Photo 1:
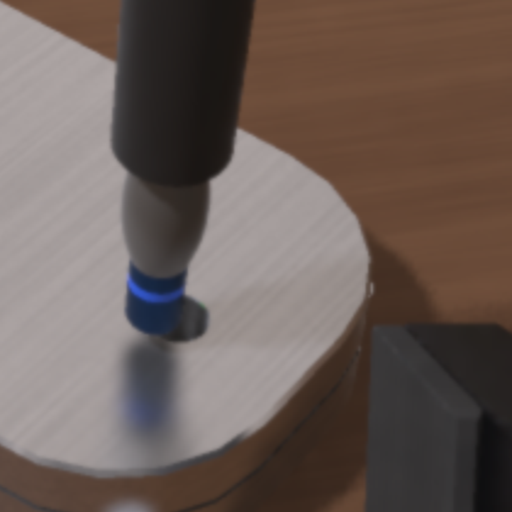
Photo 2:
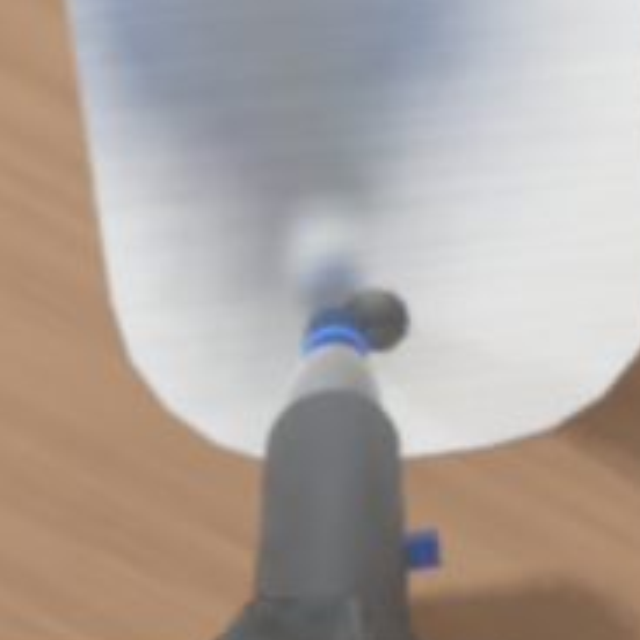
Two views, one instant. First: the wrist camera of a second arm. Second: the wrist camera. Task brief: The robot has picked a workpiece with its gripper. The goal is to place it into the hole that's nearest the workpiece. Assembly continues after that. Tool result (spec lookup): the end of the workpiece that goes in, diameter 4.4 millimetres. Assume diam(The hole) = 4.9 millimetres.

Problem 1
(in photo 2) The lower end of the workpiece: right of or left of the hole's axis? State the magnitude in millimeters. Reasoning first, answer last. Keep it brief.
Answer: Leading end at (335, 334), hole at (375, 321)
Gap along the axis ≈ 2.6 mm
Pushed straight in, it lands at (335, 321)
Its miss has a component of 40.1 px left
Scale that way ≈ 14.05 px/mm
Offset = 40.1 / 14.05 = 2.9 mm
Answer: 2.9 mm left
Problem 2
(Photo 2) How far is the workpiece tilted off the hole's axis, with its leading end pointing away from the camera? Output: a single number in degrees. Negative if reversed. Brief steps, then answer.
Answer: If it were straight, the workpiece would be seen about 21° from end-on
It's seen about 23° from end-on
Its rear end leans 23 - 21 = 2° away from the camera, so its leading end points towards the camera
Answer: -2
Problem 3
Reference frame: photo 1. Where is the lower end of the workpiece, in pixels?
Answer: (153, 313)
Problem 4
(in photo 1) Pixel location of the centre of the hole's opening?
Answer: (177, 317)
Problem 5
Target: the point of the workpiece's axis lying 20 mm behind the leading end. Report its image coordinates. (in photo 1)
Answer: (173, 129)
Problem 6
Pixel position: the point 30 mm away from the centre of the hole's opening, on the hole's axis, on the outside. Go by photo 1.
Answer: (199, 23)
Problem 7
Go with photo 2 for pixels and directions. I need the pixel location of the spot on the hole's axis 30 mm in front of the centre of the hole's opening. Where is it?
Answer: (382, 499)
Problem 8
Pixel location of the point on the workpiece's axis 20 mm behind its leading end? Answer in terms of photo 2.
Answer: (333, 461)
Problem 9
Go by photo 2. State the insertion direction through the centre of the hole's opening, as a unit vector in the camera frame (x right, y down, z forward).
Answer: [-0.10, -0.20, 0.97]
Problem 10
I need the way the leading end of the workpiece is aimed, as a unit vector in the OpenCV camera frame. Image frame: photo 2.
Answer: [-0.09, -0.24, 0.97]
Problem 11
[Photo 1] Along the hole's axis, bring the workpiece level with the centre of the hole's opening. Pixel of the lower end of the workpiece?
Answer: (151, 335)
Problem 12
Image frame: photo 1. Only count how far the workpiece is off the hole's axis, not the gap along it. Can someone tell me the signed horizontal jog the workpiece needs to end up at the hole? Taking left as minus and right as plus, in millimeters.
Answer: +1.9 mm
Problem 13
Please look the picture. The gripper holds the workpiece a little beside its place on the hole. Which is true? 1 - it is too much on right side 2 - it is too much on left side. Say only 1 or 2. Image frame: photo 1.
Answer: 2
